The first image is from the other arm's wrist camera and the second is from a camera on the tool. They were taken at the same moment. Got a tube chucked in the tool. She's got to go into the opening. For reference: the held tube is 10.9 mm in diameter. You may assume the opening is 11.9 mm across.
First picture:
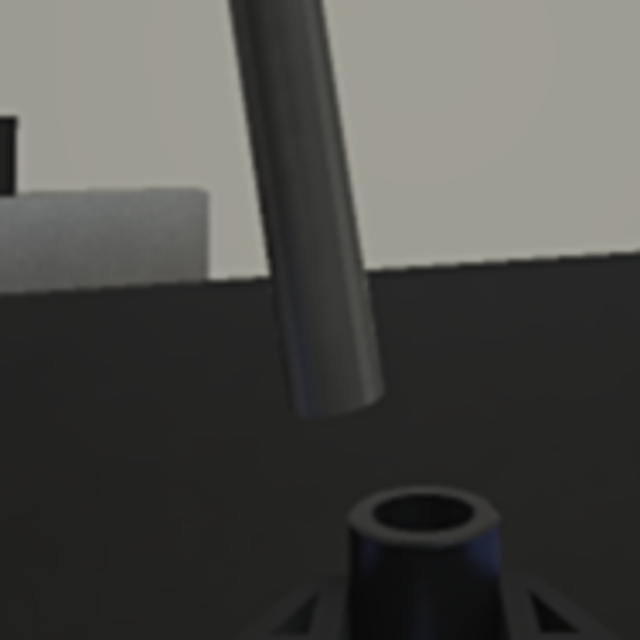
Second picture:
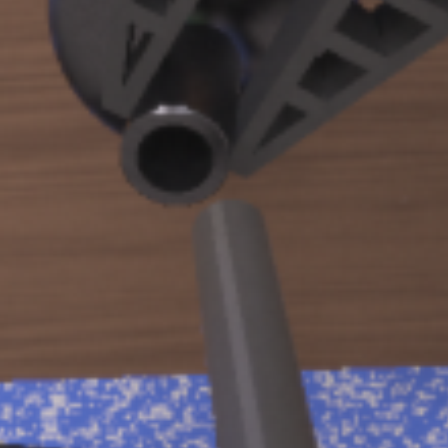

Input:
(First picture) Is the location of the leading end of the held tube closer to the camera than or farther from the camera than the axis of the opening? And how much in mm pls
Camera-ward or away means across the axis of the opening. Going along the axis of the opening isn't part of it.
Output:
0 mm
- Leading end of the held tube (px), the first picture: [336, 398]

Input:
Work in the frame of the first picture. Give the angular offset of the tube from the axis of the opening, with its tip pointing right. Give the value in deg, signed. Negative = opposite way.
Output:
+9

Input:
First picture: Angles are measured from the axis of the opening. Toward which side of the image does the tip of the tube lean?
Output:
Right
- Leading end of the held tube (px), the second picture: [229, 232]
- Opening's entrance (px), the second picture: [174, 158]
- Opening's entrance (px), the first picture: [423, 512]
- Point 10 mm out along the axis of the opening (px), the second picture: [167, 195]
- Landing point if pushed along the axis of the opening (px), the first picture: [336, 515]
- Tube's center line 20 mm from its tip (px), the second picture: [245, 326]

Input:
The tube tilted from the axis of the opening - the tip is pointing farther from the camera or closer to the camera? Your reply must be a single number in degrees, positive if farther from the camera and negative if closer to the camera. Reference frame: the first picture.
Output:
+4

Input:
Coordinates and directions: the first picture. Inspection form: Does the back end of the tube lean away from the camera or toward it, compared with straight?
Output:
The back end leans 4° toward the camera.
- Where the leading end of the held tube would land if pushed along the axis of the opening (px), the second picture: [234, 183]
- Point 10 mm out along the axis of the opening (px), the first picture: [422, 421]

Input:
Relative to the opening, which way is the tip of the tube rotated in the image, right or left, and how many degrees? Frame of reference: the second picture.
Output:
Left, 10 degrees

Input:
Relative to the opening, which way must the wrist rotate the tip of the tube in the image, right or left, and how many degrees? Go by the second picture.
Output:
Right, 10 degrees
